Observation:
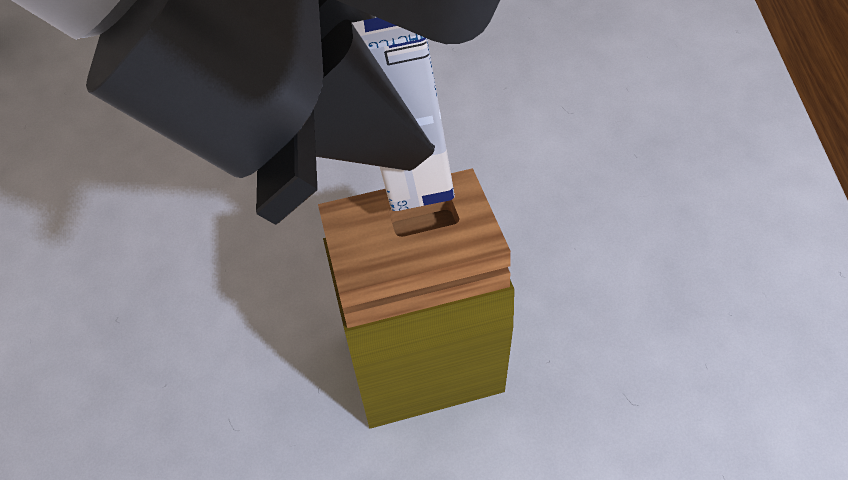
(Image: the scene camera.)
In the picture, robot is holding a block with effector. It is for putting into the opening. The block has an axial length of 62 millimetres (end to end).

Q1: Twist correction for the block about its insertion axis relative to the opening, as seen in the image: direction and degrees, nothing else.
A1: counterclockwise 7°
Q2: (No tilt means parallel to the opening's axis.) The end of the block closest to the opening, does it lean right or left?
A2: It leans right.
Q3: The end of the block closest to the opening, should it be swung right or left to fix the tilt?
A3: It should be swung left.
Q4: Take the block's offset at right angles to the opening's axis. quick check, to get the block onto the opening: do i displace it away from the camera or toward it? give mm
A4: away from the camera, 1.1 mm
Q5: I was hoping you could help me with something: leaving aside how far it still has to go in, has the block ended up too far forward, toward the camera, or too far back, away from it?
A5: forward
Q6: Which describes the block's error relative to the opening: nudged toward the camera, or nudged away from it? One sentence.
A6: It's nudged toward the camera.
